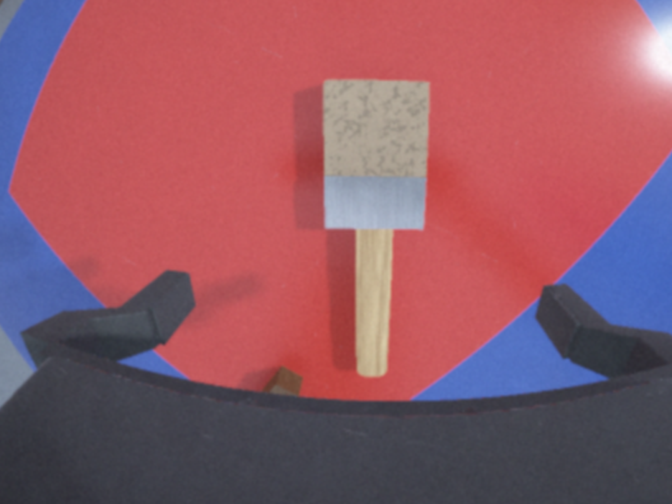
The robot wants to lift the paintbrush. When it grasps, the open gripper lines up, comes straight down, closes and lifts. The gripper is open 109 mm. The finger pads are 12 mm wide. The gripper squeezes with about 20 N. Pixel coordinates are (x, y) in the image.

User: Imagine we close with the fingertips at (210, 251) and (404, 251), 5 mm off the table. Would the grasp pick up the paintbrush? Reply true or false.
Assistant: true
